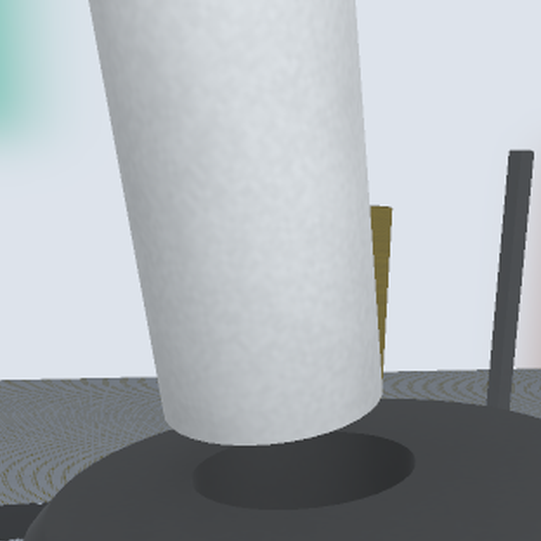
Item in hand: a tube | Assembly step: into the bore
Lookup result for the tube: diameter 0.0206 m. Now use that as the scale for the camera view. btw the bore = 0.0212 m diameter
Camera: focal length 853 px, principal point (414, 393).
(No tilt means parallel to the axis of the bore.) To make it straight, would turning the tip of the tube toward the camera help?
Yes
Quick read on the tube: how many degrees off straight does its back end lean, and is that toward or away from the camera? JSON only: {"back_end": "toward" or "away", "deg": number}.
{"back_end": "toward", "deg": 8}
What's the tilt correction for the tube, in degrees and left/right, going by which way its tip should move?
2° left
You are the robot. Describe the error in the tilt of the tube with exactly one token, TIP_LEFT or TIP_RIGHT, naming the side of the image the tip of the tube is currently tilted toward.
TIP_RIGHT
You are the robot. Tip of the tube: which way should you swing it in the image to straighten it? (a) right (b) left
b
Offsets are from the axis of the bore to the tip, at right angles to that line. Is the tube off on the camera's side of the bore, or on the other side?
the other side
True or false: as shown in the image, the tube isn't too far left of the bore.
False
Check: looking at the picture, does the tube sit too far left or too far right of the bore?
Too far left
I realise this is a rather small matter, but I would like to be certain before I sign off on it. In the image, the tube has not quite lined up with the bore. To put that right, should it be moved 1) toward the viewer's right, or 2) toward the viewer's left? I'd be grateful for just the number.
1
